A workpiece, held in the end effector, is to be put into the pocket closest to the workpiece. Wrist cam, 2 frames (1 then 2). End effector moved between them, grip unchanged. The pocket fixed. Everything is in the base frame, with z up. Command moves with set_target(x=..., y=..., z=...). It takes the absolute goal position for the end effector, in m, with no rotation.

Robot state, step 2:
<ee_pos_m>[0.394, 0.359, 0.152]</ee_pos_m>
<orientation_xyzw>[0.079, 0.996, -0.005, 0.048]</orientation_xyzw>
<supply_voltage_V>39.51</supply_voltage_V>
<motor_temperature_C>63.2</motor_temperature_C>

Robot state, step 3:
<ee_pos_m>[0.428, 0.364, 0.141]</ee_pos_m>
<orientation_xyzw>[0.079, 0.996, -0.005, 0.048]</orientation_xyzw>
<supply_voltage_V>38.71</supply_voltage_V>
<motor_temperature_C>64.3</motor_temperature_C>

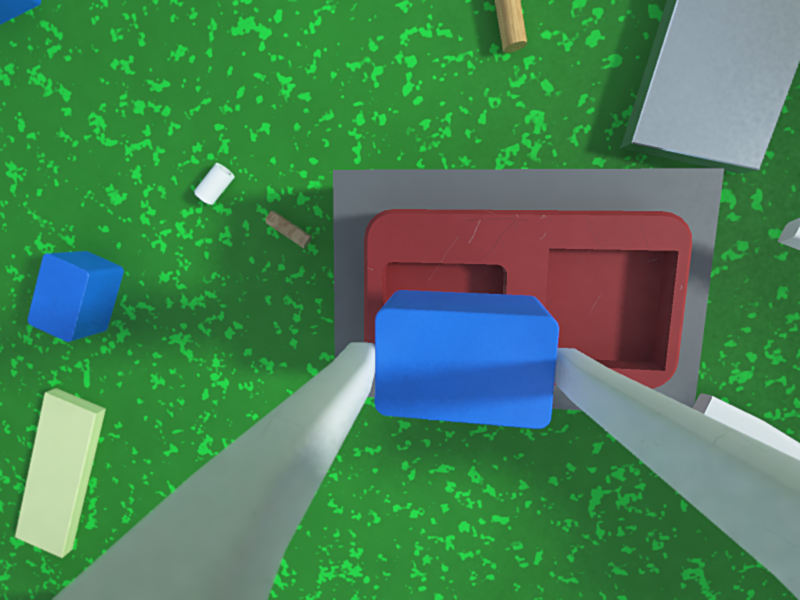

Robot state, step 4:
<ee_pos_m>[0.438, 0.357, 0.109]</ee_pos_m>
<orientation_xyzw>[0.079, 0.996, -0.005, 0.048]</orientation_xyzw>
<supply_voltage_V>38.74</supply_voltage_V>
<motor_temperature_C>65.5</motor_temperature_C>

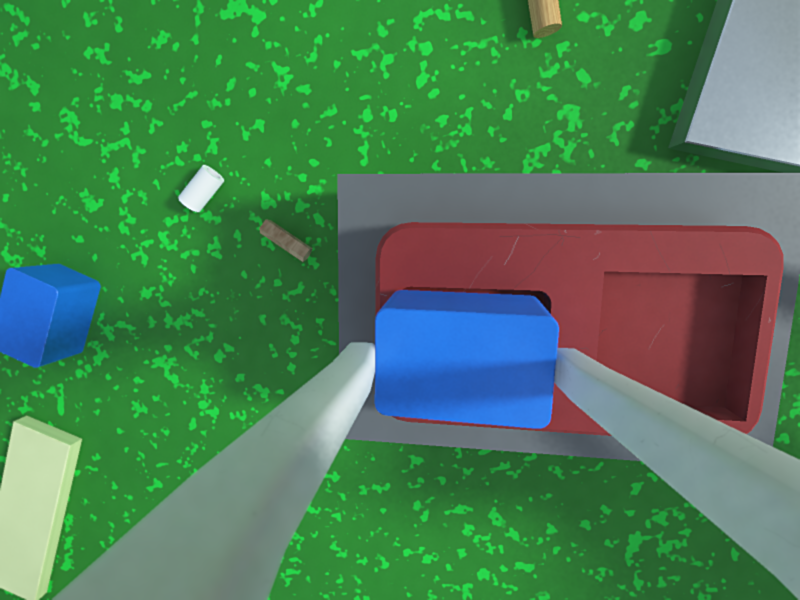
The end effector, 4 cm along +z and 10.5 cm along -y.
set_target(x=0.438, y=0.252, z=0.149)

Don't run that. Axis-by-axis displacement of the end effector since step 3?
[0.010, -0.007, -0.032]
